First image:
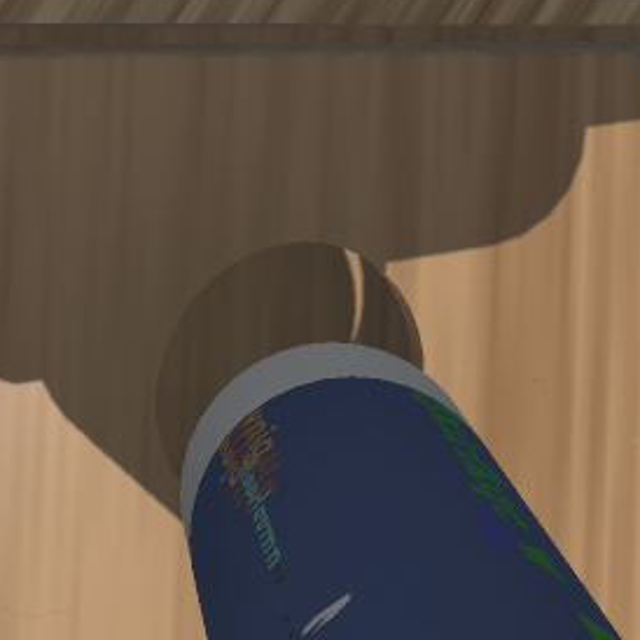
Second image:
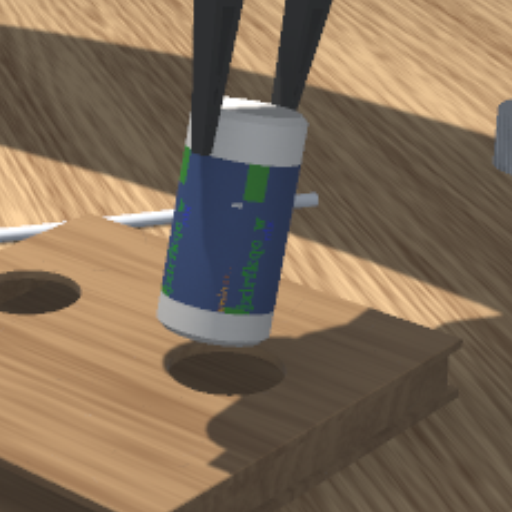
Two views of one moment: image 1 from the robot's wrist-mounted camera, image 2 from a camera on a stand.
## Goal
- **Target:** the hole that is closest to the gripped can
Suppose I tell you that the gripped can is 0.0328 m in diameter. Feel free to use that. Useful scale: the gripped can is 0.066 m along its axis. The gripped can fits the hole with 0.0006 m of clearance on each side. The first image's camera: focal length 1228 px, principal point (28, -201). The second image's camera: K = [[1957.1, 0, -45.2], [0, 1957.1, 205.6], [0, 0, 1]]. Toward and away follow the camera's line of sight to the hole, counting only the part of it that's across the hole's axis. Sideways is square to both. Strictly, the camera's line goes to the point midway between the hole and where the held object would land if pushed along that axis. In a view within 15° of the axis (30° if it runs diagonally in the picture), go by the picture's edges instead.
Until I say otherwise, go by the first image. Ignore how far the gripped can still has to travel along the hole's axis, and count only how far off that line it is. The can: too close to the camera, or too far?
Too far

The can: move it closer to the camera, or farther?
Closer

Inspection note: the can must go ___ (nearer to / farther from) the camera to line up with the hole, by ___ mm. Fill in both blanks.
Nearer to, 4 mm

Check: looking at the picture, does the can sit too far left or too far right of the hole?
Too far left

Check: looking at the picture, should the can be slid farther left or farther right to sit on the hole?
Farther right

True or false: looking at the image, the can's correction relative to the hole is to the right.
True

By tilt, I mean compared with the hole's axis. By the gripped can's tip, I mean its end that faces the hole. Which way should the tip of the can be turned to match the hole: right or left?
Left

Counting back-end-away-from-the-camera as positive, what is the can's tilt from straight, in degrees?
-9 degrees
